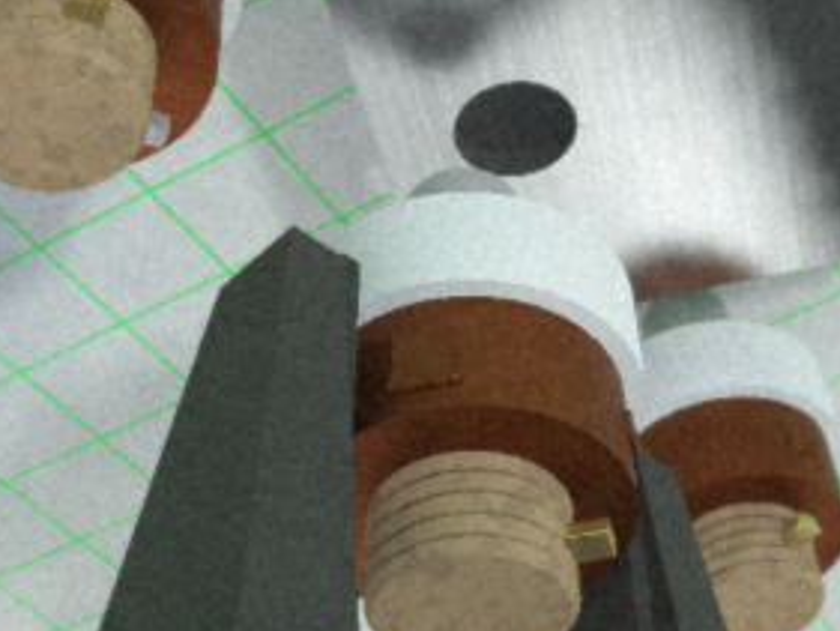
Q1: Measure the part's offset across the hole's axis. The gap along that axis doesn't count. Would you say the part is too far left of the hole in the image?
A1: Yes
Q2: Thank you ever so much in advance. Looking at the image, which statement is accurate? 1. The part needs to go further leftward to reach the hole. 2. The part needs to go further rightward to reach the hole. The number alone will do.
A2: 2
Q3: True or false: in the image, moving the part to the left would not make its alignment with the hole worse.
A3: False
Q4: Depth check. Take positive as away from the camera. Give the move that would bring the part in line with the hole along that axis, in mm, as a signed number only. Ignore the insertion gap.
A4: +3.2
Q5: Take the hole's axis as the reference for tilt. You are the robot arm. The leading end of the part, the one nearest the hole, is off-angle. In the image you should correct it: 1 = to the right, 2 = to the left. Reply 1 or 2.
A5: 2
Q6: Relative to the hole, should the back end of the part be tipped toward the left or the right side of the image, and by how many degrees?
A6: Toward the right side, 3 degrees
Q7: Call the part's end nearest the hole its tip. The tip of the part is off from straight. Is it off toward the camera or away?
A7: away
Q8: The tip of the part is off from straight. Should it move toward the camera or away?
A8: toward
